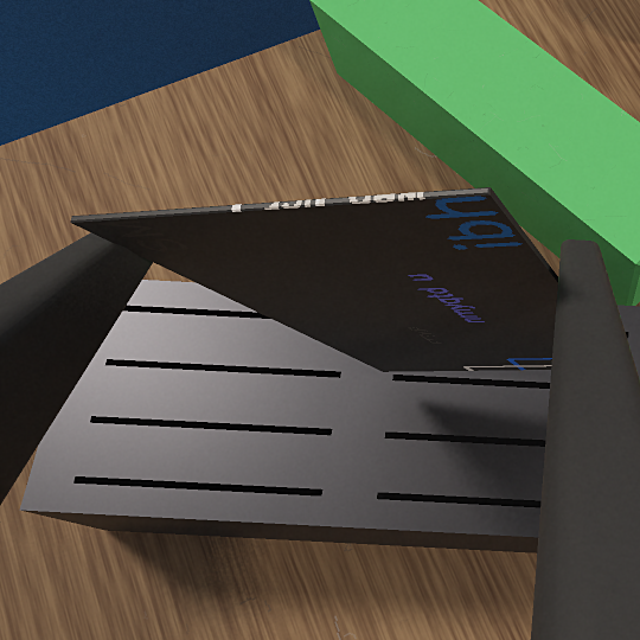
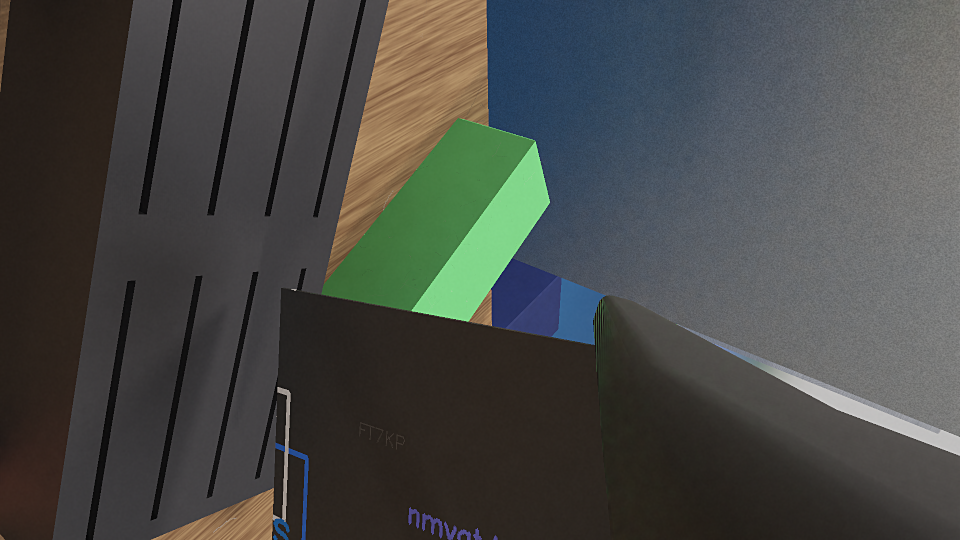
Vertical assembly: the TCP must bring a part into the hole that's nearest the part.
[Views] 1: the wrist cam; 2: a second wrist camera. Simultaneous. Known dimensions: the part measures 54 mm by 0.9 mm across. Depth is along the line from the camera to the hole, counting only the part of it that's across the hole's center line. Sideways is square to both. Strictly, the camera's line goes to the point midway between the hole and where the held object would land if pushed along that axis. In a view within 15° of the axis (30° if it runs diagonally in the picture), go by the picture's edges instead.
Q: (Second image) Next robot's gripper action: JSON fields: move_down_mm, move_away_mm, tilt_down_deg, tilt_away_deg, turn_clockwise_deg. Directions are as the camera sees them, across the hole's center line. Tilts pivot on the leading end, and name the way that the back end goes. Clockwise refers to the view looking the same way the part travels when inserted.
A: {"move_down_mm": 0.1, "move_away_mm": 2.1, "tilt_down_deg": 8, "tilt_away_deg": 13, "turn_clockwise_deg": 0}
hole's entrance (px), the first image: (510,383)
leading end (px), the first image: (499,368)
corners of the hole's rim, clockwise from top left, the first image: (396,374), (623,386), (623,392), (395,380)
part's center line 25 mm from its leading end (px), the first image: (457,339)
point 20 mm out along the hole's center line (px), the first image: (505,356)
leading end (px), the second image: (277,418)
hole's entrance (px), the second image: (231,389)
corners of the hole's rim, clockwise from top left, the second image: (252,275), (258,275), (212,493), (206,495)
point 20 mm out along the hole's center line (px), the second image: (294,430)
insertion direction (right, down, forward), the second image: [-0.81, -0.34, 0.47]
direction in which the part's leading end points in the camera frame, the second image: [-0.80, -0.10, 0.59]
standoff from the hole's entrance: 16.3 mm
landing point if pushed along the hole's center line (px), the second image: (226,385)
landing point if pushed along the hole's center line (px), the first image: (503,390)
